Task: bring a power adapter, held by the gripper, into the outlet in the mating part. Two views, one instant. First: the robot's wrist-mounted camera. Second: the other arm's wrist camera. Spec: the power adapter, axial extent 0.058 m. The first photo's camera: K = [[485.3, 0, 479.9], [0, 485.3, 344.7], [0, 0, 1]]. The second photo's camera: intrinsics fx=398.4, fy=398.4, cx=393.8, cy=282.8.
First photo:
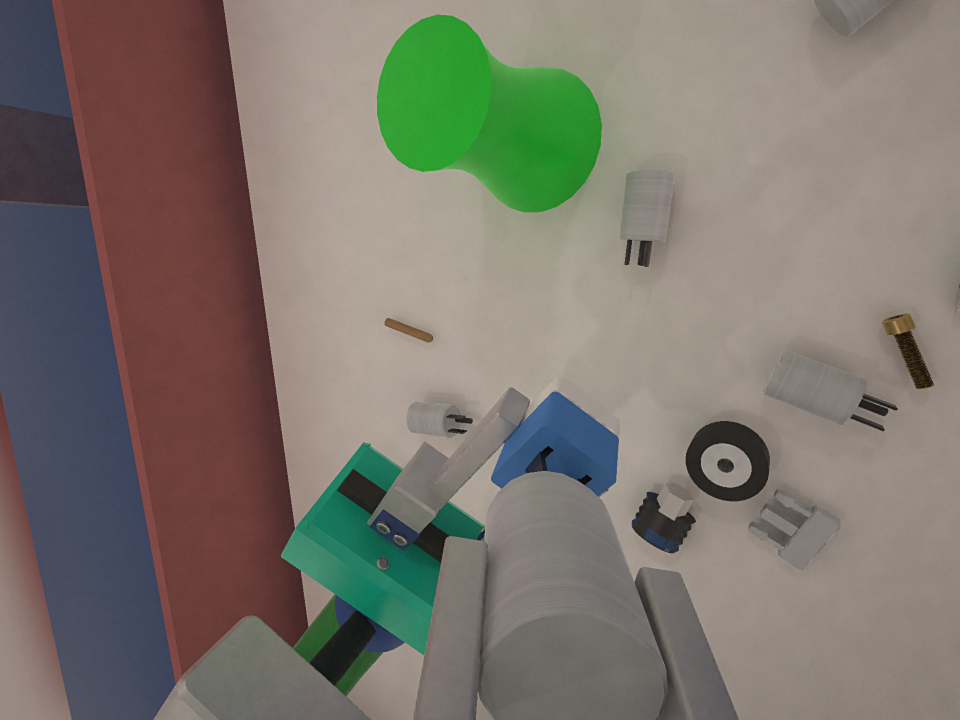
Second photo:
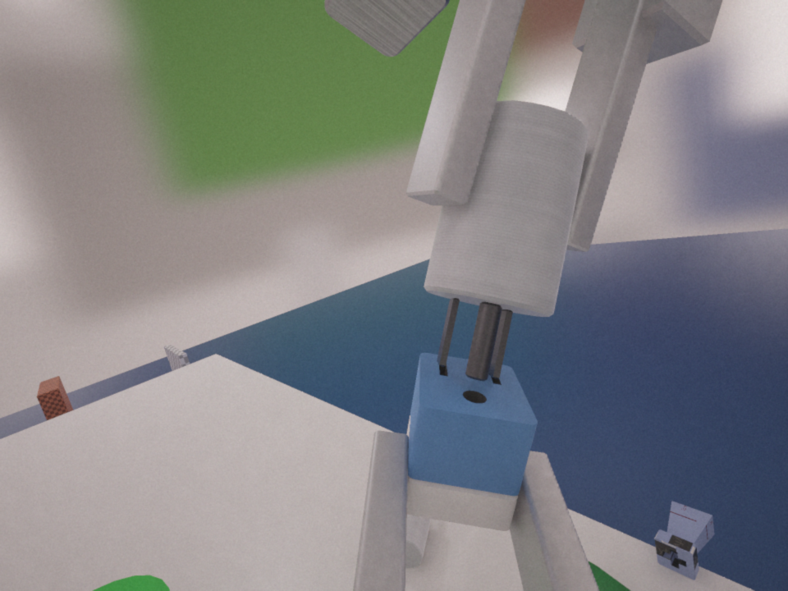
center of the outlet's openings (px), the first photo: x=550, y=479
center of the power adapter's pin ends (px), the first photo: x=542, y=488
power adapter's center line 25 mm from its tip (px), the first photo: x=551, y=549
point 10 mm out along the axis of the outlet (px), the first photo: x=544, y=506
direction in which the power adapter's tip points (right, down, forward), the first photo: [0.05, -0.24, 0.97]
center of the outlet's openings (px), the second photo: x=471, y=383
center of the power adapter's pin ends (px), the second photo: x=470, y=374
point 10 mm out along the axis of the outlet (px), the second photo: x=479, y=344
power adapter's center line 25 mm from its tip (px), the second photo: x=493, y=266
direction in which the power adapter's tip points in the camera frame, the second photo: [-0.22, 0.97, -0.06]
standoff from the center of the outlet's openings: 3.1 mm
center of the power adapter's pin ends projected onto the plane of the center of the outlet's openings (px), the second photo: x=468, y=386
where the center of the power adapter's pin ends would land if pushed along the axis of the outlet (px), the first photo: x=544, y=480
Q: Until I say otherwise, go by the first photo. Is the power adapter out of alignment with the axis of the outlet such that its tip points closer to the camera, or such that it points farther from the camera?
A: farther
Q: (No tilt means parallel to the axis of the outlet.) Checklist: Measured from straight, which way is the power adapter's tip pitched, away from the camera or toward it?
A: The tip is pitched 15° away from the camera.
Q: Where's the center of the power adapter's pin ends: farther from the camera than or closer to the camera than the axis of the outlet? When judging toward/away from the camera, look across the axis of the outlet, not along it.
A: farther
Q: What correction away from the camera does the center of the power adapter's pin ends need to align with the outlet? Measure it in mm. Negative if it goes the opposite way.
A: -1.0
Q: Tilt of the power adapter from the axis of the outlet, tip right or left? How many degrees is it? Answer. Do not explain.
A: 12 deg left
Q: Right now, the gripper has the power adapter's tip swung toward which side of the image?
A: Left
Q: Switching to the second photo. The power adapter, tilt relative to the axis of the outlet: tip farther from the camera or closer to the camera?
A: closer
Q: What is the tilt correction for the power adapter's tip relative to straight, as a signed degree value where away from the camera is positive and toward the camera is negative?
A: +19°
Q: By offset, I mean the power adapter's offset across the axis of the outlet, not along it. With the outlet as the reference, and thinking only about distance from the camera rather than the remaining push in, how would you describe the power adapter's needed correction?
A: Further from the camera
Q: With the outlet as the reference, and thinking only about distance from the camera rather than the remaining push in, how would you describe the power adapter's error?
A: Closer to the camera than the target
